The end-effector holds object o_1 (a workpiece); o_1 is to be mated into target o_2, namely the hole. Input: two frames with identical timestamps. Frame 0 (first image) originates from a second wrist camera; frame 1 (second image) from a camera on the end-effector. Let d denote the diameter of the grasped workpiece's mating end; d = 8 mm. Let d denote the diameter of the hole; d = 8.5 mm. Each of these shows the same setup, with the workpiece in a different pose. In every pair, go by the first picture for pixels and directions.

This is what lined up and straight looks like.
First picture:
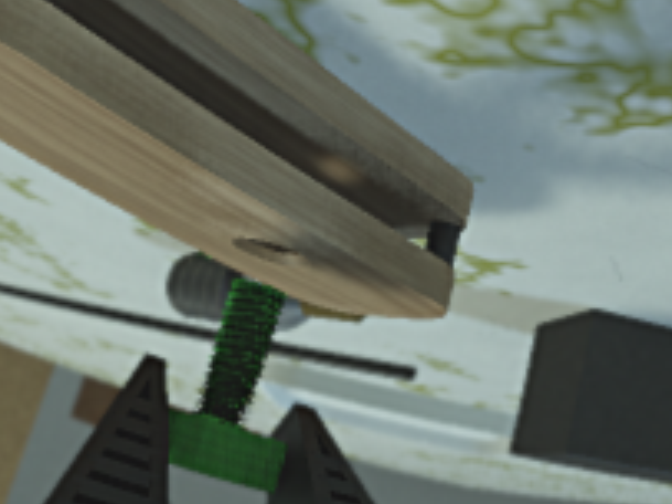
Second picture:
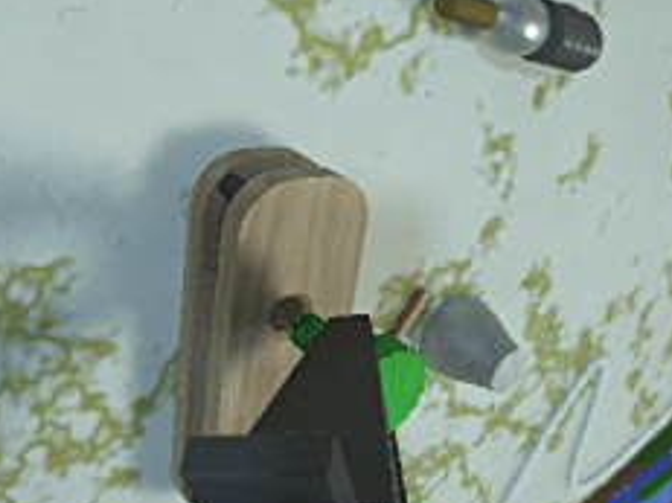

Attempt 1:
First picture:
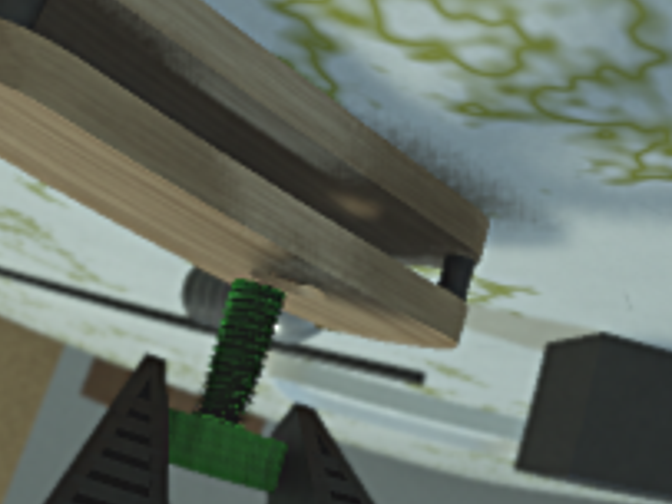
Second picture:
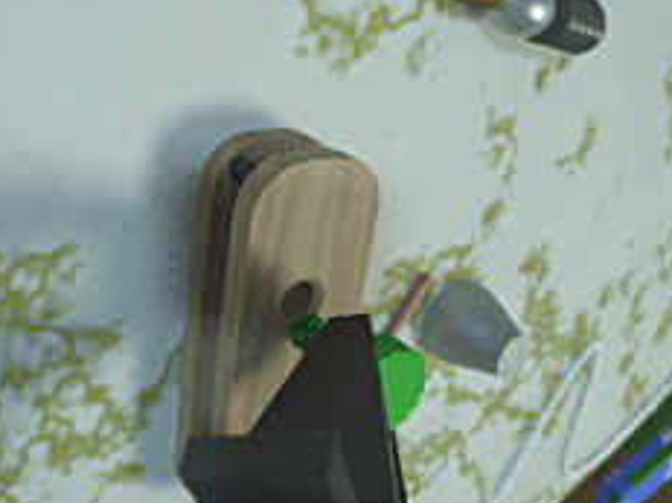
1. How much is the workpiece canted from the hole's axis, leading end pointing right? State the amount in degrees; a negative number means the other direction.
-2

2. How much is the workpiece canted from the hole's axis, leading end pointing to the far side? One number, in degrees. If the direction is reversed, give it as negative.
1

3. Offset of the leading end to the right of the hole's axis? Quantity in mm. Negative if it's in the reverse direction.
-3

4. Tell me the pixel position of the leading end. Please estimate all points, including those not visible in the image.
(260, 287)

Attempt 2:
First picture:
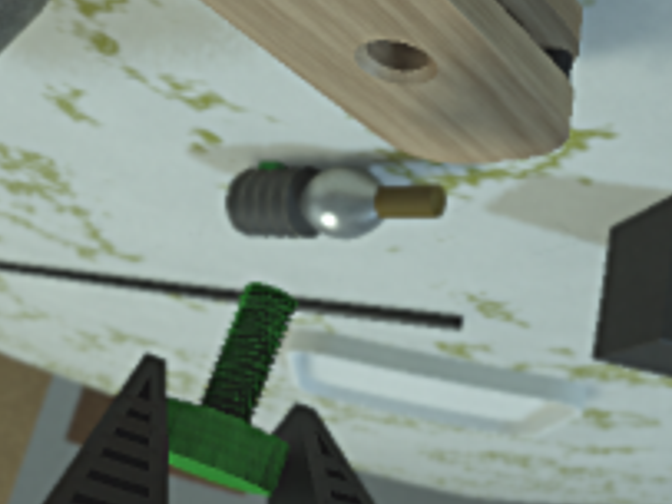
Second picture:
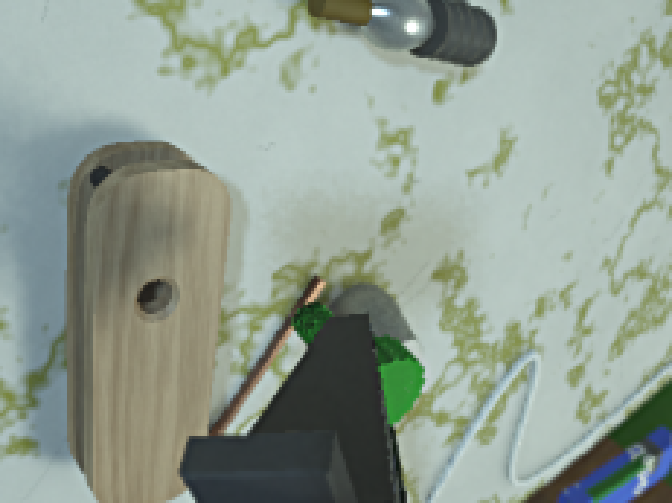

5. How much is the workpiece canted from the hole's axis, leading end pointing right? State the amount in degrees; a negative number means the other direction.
4

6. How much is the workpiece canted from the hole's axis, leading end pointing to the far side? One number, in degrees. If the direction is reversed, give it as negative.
5

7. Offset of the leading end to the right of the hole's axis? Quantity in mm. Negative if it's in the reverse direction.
-8

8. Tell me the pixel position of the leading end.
(272, 293)
